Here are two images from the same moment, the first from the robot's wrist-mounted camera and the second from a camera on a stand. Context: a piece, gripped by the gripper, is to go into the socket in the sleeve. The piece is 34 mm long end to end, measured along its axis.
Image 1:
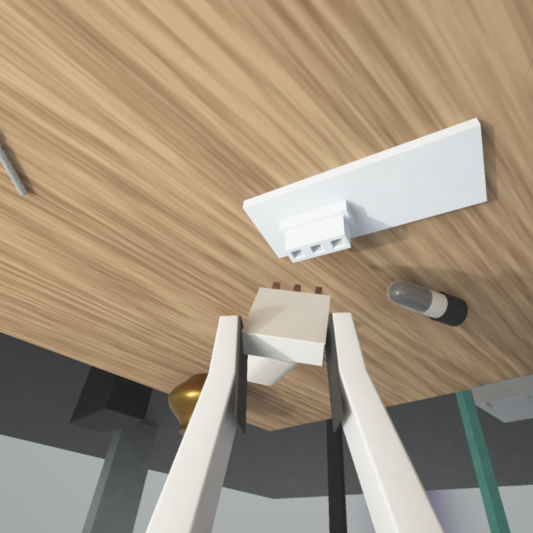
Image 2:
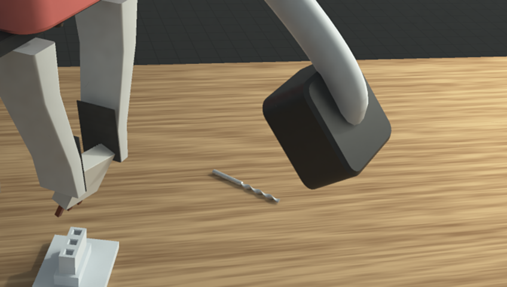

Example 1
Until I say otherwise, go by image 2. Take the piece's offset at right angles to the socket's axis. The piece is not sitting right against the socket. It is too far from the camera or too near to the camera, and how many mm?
Too far from the camera, by 11 mm.
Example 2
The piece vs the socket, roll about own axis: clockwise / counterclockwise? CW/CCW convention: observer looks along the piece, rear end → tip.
clockwise
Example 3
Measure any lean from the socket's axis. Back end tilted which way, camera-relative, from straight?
Toward the camera.
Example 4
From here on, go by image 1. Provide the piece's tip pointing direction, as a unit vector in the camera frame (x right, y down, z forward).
[0.21, -0.49, 0.84]
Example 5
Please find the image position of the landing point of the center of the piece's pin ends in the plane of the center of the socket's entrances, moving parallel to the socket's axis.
[298, 262]
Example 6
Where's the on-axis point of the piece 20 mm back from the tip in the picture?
[289, 319]
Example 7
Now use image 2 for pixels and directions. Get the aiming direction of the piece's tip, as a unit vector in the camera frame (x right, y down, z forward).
[-0.45, 0.75, 0.49]
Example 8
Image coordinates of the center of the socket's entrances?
[72, 241]
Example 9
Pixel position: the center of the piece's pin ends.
[67, 208]
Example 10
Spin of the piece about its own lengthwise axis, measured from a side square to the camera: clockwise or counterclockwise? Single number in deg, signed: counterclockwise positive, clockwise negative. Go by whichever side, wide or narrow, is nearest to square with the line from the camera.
-22
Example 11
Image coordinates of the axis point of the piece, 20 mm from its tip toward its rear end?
[82, 179]
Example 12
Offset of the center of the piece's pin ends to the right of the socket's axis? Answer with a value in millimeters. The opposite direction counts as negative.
-2
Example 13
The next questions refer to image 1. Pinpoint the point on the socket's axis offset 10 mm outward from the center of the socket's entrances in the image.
[317, 269]
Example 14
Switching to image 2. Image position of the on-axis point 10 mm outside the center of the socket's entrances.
[72, 225]
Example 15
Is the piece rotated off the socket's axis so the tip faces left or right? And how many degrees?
20 deg left
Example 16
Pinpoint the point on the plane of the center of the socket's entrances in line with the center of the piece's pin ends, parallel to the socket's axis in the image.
[68, 228]
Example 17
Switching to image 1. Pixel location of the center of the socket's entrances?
[317, 249]
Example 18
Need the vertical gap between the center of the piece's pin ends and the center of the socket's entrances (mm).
12
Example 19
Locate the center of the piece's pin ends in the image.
[297, 287]
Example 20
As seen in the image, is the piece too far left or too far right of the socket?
Too far left
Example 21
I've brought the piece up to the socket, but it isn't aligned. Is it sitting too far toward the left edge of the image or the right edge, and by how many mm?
The left edge, 7 mm
